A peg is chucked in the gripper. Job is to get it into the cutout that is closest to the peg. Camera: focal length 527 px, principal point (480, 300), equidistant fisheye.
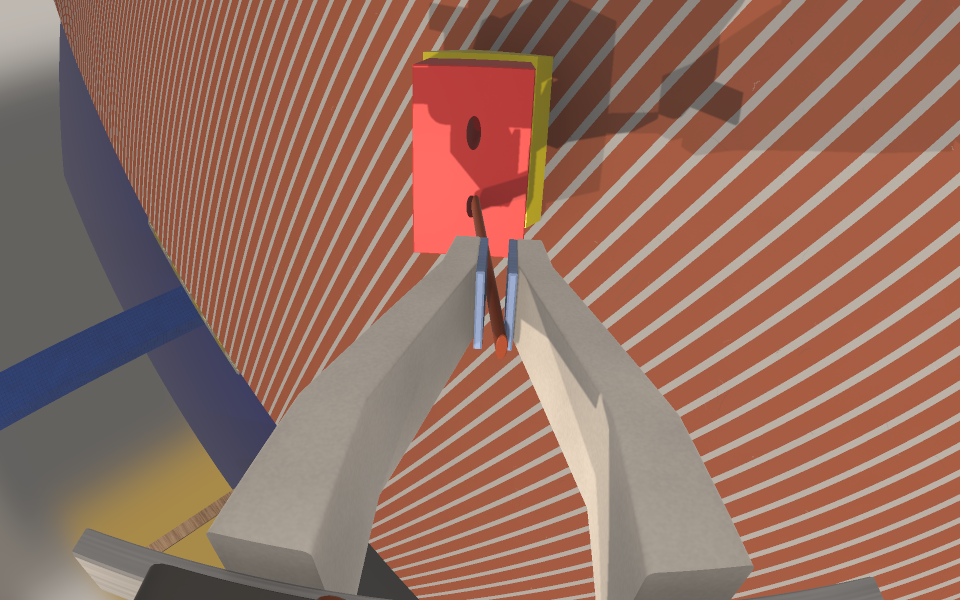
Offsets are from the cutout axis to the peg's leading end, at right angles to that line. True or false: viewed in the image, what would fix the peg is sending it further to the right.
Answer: False
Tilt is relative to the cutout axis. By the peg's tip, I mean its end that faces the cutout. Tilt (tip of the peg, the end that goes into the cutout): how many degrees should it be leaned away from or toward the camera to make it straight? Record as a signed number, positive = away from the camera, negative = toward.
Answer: 7°
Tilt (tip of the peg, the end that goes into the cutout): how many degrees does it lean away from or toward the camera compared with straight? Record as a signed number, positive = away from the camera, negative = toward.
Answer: -7°
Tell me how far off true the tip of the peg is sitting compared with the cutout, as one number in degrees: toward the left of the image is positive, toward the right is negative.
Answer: 10°
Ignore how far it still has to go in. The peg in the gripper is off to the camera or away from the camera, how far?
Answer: To the camera, 1.8 mm.
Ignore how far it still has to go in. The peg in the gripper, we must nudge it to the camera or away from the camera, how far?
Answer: Away from the camera, 1.8 mm.
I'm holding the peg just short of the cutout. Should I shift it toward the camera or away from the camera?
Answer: I should shift it away from the camera.
